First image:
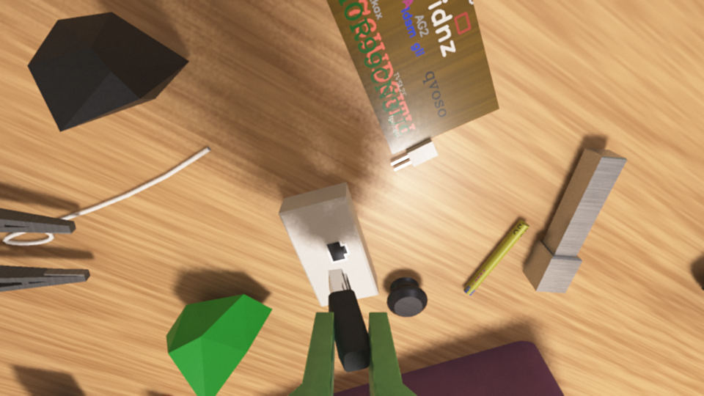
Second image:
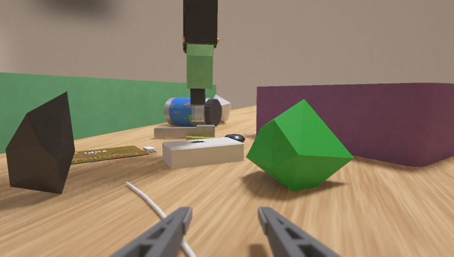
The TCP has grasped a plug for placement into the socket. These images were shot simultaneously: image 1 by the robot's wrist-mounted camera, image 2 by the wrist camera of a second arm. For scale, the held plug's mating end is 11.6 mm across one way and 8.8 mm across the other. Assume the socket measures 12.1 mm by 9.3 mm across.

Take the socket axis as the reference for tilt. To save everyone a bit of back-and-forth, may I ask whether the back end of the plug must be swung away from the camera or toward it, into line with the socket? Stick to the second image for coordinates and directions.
Toward
